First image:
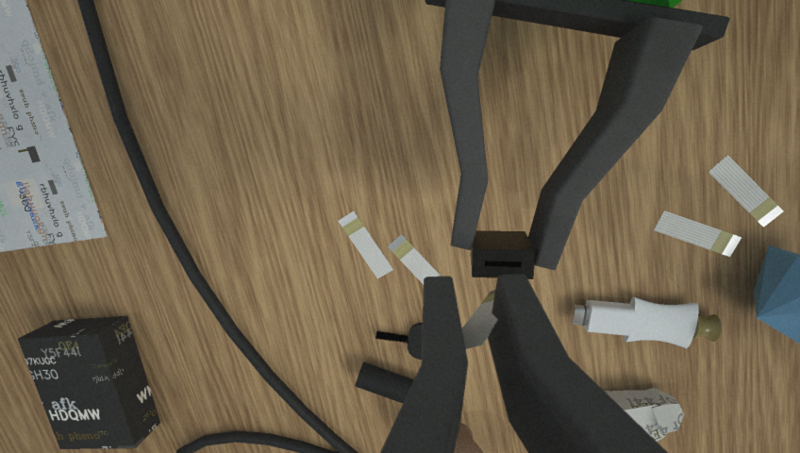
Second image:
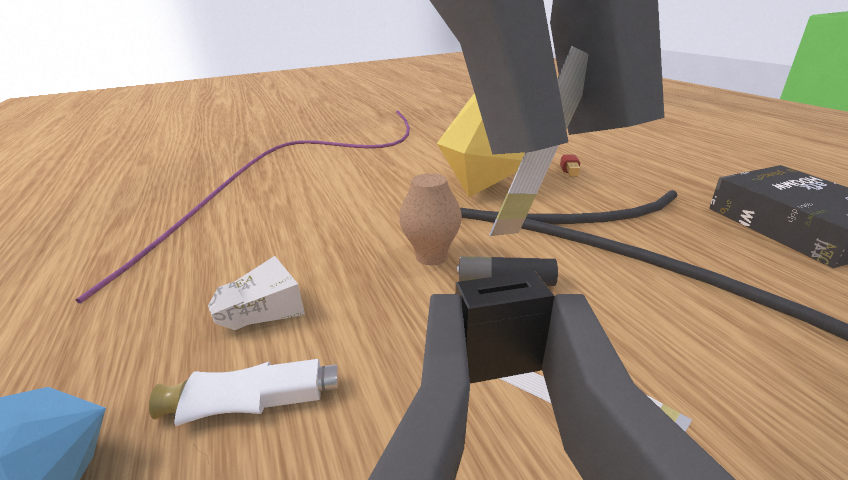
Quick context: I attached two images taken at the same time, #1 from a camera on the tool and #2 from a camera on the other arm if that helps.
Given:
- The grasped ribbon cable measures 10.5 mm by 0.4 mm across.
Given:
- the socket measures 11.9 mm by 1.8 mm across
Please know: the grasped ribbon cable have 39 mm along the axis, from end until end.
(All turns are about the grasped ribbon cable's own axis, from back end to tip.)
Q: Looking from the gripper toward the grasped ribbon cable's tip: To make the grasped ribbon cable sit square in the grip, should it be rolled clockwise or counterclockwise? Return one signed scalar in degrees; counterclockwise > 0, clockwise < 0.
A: -28
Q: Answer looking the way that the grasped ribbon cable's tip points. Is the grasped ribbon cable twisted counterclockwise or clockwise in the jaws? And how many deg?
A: Counterclockwise, 28°
